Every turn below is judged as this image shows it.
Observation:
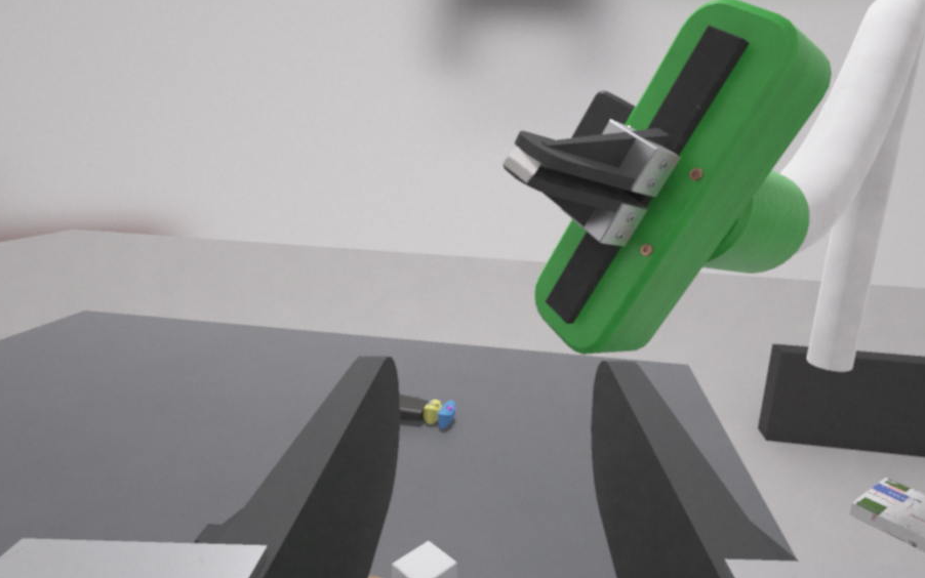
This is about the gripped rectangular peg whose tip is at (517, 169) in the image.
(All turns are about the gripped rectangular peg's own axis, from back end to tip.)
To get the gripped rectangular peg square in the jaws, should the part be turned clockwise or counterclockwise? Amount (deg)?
10 degrees counterclockwise
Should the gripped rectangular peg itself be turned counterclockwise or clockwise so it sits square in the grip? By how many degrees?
10 degrees counterclockwise
